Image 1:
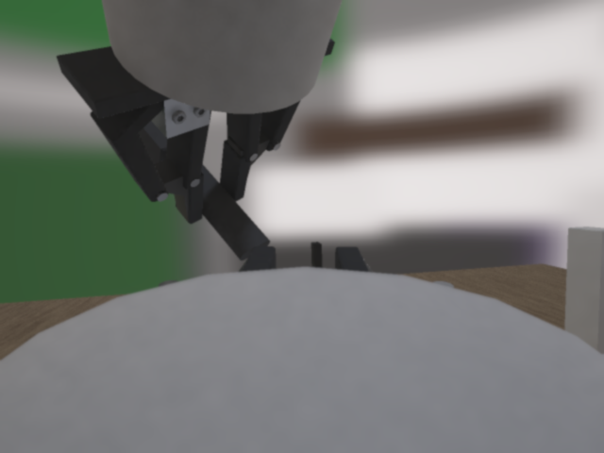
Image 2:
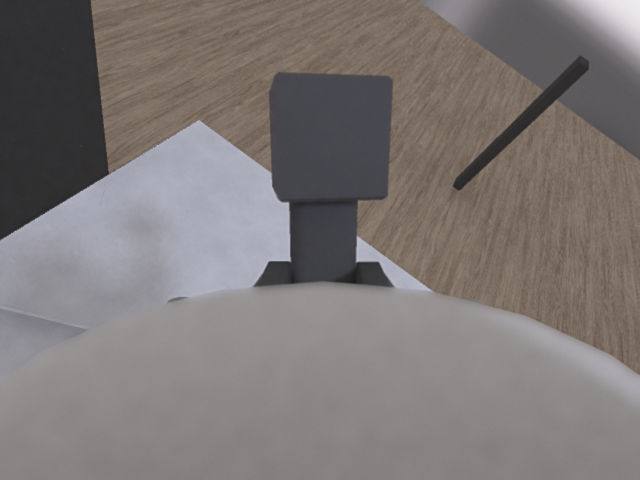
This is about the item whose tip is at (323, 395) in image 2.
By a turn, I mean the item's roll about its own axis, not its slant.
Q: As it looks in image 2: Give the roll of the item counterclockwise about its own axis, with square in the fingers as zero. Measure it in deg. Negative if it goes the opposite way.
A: 11
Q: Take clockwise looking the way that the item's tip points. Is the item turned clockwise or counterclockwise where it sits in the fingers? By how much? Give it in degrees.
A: Counterclockwise, 11 degrees
